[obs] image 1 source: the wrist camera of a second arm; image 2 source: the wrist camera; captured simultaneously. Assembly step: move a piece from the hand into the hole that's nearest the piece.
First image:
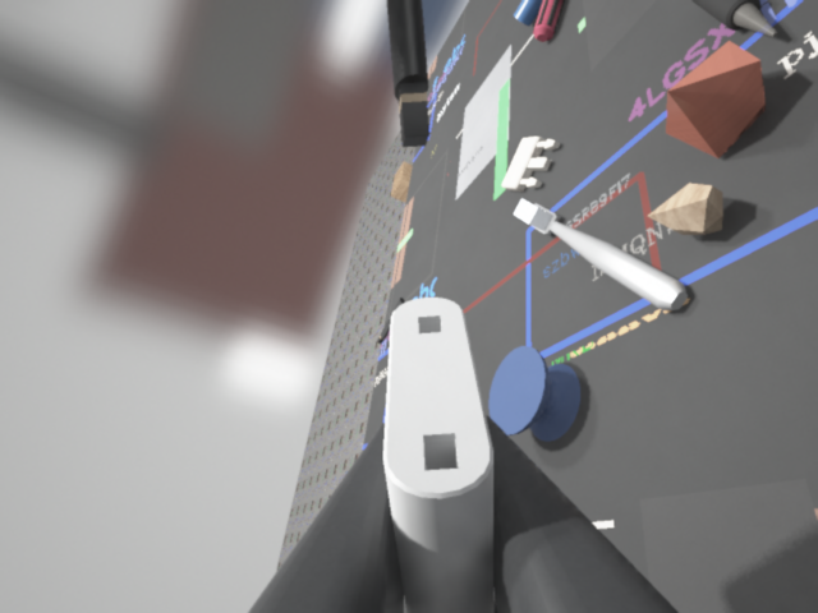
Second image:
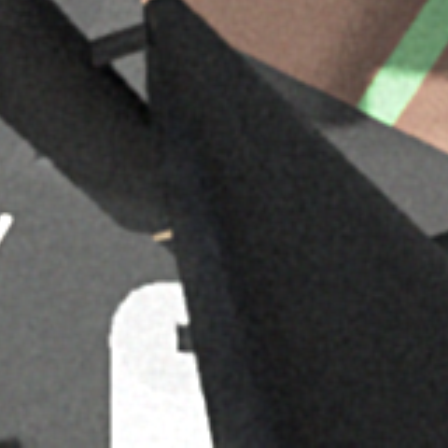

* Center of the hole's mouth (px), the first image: [429, 324]
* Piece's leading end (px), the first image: [415, 141]
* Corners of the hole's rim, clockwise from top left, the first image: [418, 317], [440, 315], [442, 332], [418, 333]
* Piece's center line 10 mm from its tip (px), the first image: [409, 71]
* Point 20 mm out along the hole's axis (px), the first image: [421, 210]
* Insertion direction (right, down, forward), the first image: [0.09, 0.88, 0.47]
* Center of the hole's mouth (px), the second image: [199, 335]
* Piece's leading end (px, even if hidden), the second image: [198, 233]
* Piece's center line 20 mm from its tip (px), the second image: [111, 147]
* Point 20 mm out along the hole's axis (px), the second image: [210, 271]
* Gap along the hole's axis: 29.8 mm
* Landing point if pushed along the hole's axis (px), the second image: [184, 335]
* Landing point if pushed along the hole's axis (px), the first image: [429, 319]

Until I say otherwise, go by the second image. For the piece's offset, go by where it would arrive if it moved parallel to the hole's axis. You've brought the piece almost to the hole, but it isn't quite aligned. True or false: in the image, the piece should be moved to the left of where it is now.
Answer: False

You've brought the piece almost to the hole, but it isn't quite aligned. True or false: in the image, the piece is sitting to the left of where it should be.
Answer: True

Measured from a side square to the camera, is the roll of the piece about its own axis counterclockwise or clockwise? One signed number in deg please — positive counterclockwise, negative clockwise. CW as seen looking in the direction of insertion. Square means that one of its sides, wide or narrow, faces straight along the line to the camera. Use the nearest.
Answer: -35

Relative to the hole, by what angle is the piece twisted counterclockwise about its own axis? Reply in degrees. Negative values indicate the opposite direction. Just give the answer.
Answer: 6

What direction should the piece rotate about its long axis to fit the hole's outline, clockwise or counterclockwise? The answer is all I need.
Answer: Clockwise

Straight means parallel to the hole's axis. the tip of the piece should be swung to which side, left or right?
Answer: left

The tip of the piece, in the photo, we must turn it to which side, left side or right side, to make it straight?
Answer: left

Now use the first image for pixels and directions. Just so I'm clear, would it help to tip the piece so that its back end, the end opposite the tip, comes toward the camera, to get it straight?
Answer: Yes

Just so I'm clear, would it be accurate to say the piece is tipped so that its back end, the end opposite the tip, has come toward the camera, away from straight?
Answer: No
